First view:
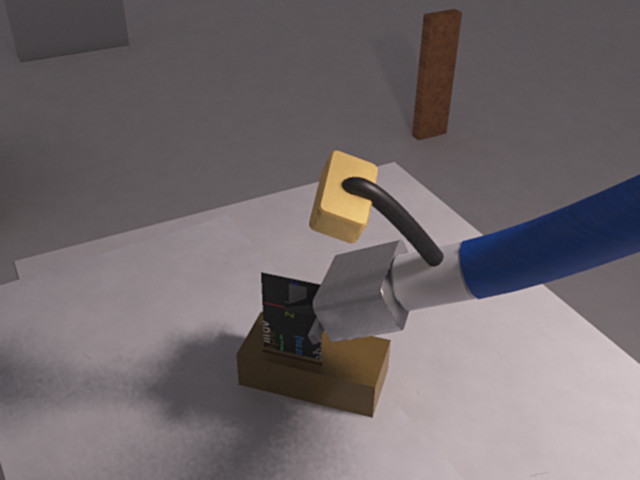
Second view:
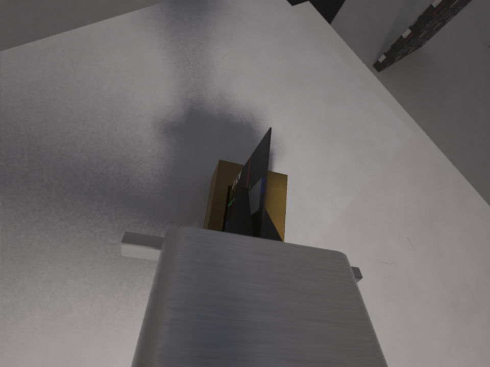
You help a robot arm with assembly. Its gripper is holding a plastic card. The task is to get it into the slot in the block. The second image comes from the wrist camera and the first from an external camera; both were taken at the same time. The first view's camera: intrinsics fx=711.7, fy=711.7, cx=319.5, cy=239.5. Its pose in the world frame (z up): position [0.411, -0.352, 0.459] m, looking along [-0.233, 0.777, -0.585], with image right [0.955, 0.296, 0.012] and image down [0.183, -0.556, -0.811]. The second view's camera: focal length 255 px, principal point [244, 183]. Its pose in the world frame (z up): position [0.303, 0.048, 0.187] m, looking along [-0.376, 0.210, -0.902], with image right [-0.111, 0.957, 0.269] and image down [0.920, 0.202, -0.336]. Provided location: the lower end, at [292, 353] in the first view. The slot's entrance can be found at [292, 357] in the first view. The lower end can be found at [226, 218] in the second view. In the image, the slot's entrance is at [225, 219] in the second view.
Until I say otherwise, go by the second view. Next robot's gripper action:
It's lined up and straight, so push it straight in.
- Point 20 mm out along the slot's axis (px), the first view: [291, 340]
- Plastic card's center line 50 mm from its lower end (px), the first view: [291, 311]
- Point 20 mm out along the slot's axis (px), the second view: [231, 213]
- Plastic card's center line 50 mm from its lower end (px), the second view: [244, 200]
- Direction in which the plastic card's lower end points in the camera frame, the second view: [-0.27, 0.34, 0.90]
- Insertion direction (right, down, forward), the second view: [-0.27, 0.34, 0.90]
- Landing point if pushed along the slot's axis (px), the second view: [225, 220]
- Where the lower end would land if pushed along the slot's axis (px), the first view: [292, 357]
